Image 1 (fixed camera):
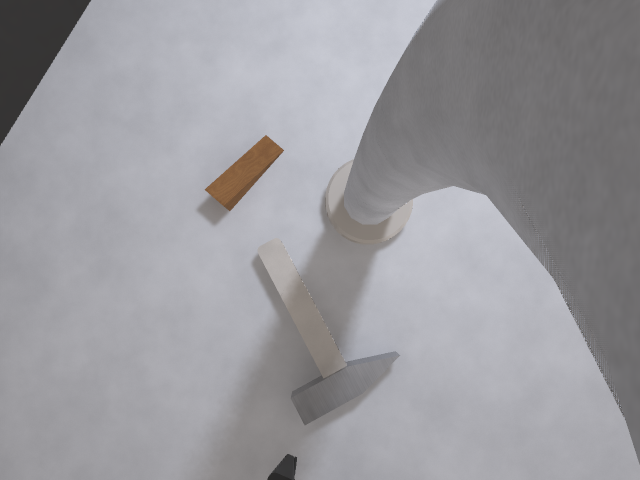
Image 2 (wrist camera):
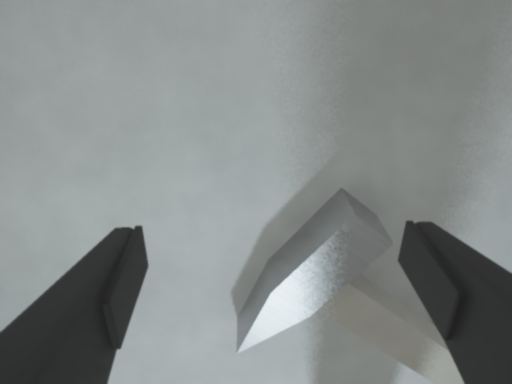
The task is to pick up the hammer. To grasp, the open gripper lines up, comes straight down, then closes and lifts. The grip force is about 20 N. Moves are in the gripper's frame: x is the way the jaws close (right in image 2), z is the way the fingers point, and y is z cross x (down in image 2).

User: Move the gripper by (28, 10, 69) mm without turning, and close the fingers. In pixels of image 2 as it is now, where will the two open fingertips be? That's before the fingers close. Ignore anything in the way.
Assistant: (233, 181) and (402, 178)

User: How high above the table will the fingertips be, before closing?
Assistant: 11 mm

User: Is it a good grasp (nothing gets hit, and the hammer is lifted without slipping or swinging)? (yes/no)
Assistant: no
